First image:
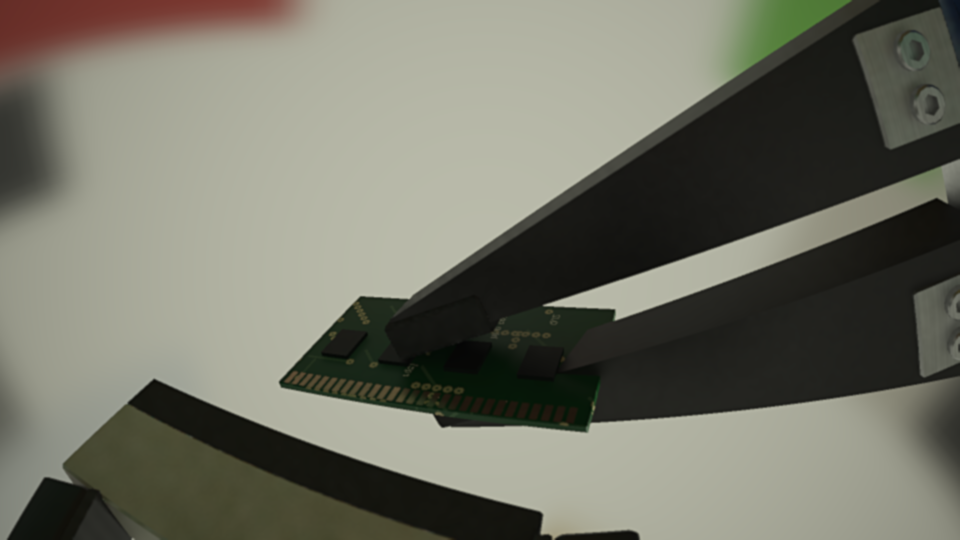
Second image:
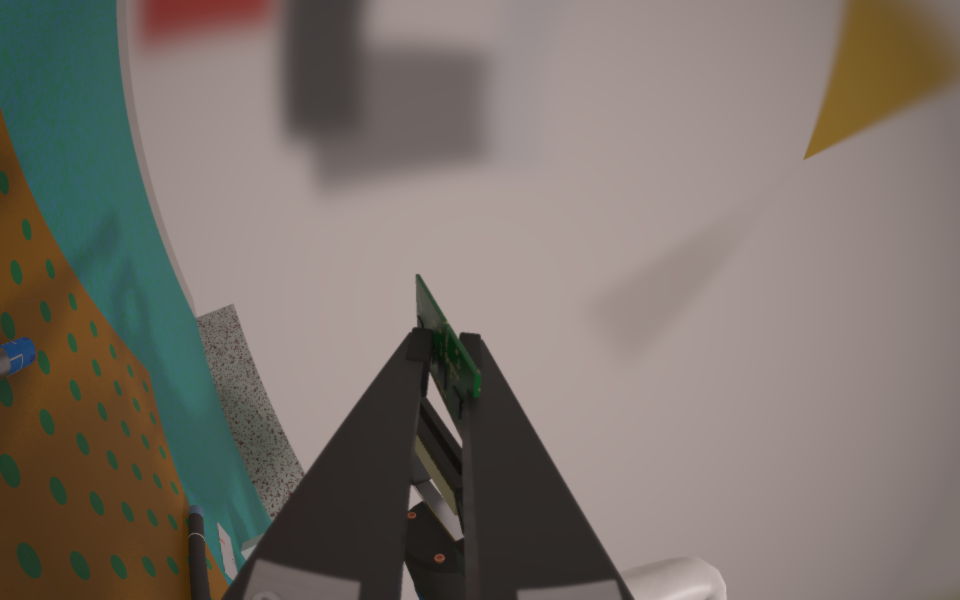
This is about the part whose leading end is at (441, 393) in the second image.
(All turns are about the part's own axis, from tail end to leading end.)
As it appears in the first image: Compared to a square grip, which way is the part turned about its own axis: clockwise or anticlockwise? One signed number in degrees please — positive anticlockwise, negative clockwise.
-20
